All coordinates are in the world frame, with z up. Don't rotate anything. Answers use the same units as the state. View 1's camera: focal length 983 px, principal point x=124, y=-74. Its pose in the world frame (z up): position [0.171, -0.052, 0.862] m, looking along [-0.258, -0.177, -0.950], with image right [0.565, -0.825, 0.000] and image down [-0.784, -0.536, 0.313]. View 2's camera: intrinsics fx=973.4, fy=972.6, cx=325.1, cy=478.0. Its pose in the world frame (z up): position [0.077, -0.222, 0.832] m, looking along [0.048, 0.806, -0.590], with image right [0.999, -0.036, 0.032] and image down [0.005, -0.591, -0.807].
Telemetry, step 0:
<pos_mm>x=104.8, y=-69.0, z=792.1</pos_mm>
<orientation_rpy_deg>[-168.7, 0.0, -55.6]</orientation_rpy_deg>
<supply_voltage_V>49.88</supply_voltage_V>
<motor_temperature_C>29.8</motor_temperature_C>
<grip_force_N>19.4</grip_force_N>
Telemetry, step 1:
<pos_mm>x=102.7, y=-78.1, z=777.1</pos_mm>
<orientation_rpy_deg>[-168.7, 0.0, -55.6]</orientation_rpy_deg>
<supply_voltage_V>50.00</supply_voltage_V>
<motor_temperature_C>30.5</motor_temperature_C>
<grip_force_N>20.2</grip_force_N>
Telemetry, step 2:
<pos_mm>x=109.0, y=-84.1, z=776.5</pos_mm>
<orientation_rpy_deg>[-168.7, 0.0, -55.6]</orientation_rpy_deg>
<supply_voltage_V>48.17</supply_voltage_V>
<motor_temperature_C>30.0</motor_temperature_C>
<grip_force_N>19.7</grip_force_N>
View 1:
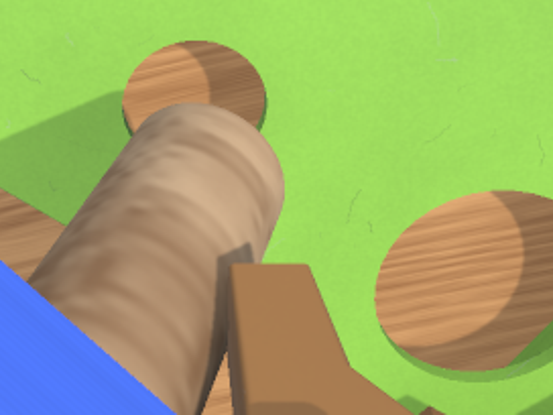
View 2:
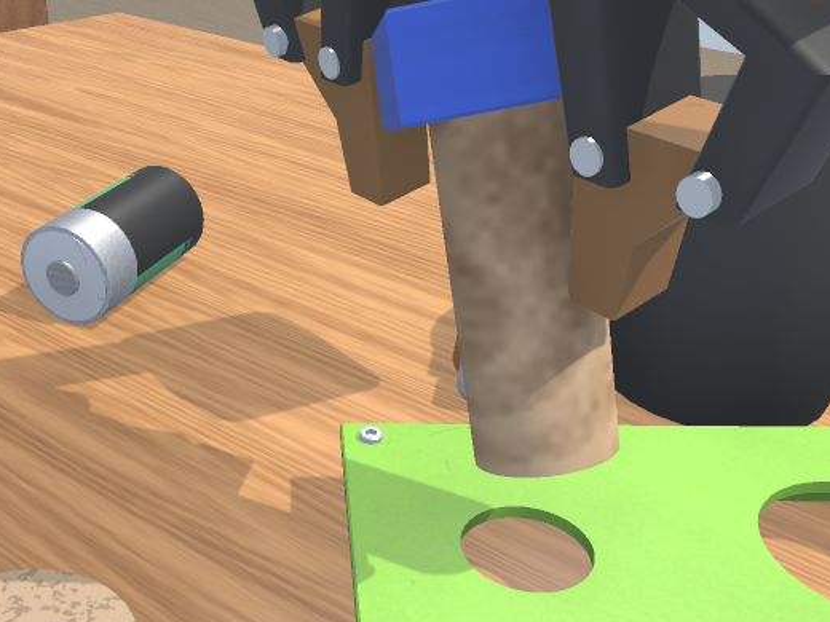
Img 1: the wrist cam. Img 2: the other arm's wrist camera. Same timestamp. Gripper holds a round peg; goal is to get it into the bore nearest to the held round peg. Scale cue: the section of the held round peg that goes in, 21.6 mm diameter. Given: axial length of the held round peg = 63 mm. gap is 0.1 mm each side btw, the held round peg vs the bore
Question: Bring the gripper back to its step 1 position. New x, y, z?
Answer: x=102.7, y=-78.1, z=777.1
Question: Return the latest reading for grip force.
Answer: 19.7 N
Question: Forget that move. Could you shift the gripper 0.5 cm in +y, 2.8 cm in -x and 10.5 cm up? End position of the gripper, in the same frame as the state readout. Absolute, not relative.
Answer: x=81.0, y=-79.1, z=881.5
